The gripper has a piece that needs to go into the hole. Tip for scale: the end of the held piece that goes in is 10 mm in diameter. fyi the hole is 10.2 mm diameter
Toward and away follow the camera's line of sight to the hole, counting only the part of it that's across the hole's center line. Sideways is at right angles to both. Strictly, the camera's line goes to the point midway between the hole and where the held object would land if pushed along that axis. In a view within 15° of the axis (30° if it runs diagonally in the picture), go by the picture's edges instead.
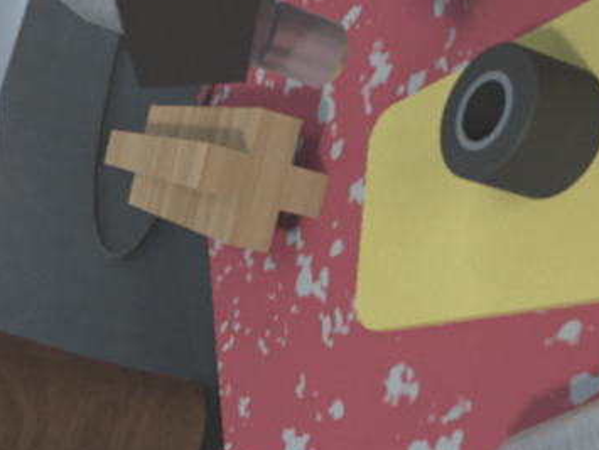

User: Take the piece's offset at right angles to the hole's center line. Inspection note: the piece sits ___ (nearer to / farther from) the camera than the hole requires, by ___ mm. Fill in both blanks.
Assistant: Farther from, 3.5 mm
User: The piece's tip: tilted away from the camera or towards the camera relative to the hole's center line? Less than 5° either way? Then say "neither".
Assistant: neither
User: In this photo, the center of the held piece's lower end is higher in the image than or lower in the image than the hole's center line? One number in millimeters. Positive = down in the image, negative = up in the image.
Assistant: -0.3
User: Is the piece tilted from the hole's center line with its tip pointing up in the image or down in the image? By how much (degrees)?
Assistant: down, 1.6°
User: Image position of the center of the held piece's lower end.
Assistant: (335, 58)
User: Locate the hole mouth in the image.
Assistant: (483, 110)
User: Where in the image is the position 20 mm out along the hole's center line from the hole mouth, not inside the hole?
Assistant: (380, 76)
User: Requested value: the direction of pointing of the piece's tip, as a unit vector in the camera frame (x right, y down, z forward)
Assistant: [0.90, 0.21, 0.38]
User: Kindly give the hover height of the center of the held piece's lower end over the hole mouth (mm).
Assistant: 26.4 mm
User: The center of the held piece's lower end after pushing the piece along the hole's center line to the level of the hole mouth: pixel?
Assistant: (471, 104)
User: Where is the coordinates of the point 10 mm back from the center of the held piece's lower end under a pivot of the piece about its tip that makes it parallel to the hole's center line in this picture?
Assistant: (278, 39)
